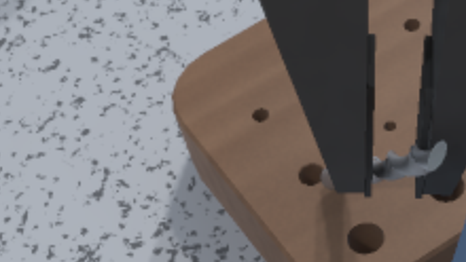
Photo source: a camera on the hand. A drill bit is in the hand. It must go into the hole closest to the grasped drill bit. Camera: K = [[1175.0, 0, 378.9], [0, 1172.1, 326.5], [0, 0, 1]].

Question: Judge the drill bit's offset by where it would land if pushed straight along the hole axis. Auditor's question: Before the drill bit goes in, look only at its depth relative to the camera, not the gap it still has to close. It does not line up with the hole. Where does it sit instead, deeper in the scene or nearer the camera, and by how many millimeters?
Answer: Nearer the camera, 2.4 mm
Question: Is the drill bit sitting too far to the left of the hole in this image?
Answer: No
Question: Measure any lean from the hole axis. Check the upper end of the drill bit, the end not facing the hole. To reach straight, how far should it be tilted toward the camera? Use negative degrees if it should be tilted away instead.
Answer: -37°
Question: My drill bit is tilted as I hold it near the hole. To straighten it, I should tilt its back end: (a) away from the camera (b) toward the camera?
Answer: a
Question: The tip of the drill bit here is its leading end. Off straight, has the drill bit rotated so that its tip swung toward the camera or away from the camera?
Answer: Away from the camera
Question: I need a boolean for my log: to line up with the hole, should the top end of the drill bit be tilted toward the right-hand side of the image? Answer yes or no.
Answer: no
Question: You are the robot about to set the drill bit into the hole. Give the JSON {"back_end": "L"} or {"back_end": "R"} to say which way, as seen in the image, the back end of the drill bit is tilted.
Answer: {"back_end": "R"}
